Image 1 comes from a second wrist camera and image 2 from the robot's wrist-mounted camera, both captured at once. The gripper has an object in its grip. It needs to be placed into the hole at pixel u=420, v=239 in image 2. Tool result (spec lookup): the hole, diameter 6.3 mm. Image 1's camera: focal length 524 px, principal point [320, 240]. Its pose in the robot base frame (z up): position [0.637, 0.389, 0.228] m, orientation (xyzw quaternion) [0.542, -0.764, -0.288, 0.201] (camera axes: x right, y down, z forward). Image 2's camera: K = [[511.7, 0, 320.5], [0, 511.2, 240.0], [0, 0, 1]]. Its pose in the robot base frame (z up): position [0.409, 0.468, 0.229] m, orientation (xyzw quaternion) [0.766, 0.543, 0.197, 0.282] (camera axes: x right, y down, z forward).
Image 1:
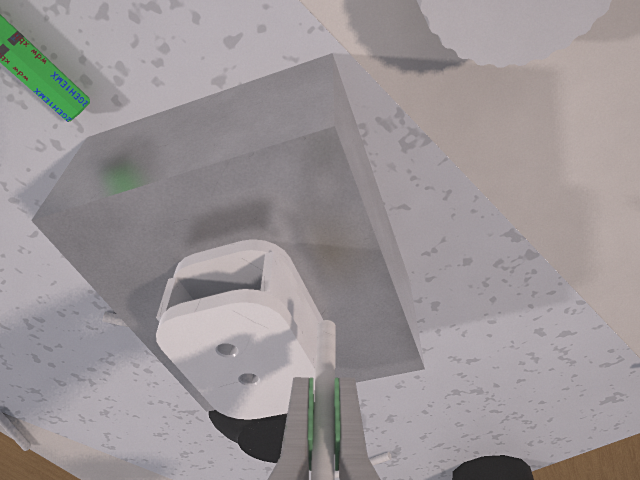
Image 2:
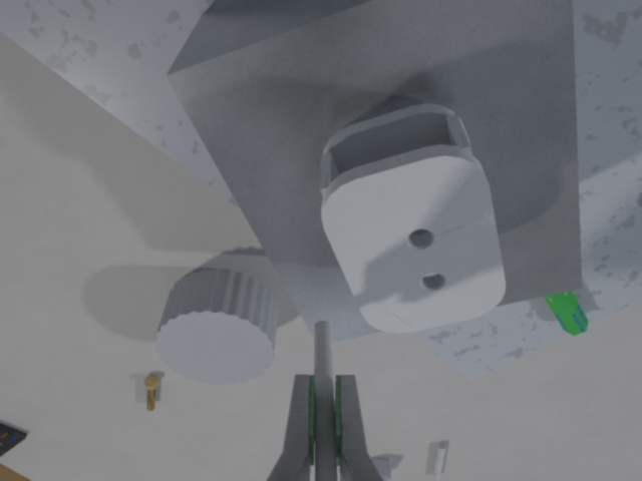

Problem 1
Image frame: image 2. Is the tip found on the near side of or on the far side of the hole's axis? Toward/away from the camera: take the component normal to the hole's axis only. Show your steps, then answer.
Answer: Image 2: tip at [322, 326], hole at [420, 239]
Image 1: tip at [326, 326], hole at [249, 379]
Let g be the gap along the axis, d the offset away from image 2's camera, and s the offset to the right in image 2
s ≈ -29.8 mm
In image 2 it looks 19.5 mm out along the axis: 0.66 g + 0.74 d + 0.12 s = 19.5
In image 1 it looks -17.3 mm out along the axis: 0.83 g - 0.53 d + 0.16 s = -17.3
Solving: g = 3.1 mm, d = 28.4 mm
Answer: Far side
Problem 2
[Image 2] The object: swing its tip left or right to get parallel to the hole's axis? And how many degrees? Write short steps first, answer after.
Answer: Tip at [322, 326]
30 mm back along its center line: [324, 418]
If it were straight, that would be at [322, 415]
The difference has a component of 2.0 px right
At about 3.83 px/mm, that's 2.0 / 3.83 = 0.5 mm
Its tail end leans asin(0.5 / 30) = 1° that way, so its tip points left
Answer: Right, 1°
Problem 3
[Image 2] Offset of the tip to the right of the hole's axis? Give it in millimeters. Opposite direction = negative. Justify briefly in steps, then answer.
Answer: Tip at [322, 326], hole at [420, 239]
Gap along the axis ≈ 3.0 mm
Pushed straight in, it lands at [322, 318]
Its miss has a component of 104.1 px left
Scale that way ≈ 3.49 px/mm
Offset = 104.1 / 3.49 = 29.8 mm
Answer: -29.8
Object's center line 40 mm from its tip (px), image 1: [323, 453]
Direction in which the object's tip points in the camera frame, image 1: [0.03, -0.62, 0.78]
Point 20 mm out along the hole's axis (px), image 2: [432, 293]
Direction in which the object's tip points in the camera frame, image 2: [-0.02, -0.68, 0.73]
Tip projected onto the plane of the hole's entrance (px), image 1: [326, 318]
